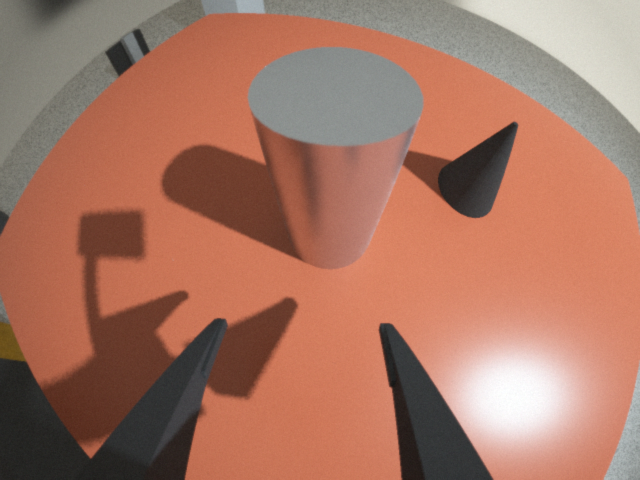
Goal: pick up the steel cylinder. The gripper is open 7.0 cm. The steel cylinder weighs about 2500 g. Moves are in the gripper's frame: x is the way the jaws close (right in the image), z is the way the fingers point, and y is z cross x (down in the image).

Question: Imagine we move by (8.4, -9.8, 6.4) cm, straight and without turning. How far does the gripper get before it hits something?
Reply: About 5.8 cm

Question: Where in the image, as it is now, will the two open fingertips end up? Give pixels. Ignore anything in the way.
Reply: (397, 95) and (502, 114)

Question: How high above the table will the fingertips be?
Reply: 8.4 cm
